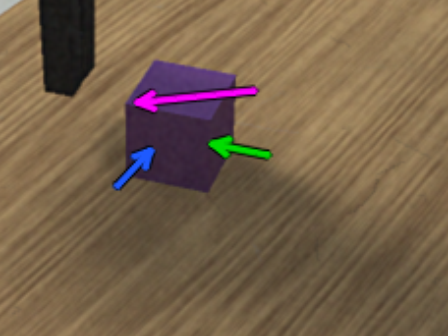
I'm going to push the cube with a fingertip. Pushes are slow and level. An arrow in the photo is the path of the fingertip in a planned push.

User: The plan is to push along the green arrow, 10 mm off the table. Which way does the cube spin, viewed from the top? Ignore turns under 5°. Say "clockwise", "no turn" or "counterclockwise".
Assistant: no turn
